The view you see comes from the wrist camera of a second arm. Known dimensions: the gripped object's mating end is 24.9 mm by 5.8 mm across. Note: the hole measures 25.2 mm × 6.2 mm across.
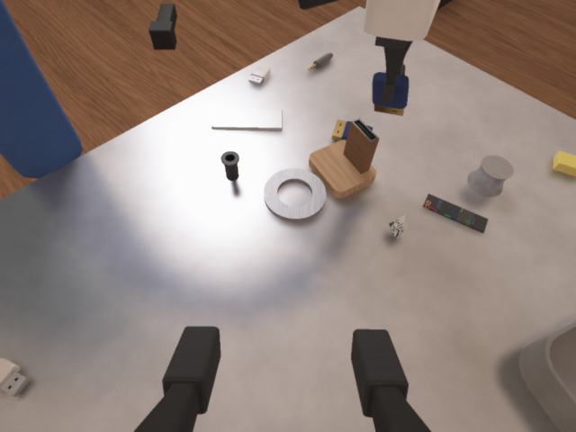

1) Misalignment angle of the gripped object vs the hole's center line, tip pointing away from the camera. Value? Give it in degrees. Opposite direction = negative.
11.4
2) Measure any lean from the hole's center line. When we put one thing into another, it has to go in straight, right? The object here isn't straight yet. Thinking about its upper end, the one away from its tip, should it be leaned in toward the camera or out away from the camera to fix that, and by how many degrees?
Out away from the camera, 11.4 degrees.
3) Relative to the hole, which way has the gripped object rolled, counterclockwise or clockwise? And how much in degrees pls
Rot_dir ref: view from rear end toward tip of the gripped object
Counterclockwise, 35.8°
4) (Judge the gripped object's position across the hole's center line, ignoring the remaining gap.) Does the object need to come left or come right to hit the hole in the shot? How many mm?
Left, 15.0 mm
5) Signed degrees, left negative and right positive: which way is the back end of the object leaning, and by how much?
-10.8°
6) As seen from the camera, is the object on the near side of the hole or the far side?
far
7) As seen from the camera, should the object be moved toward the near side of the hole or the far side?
near
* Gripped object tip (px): (389, 111)
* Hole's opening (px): (364, 129)
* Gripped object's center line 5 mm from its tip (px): (389, 107)
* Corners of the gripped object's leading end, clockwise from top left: (375, 106), (404, 111), (402, 116), (373, 111)
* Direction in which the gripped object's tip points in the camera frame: [0.21, 0.43, 0.88]
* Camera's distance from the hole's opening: 33.4 cm
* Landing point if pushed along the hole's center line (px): (386, 119)
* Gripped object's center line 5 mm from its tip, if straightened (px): (390, 106)
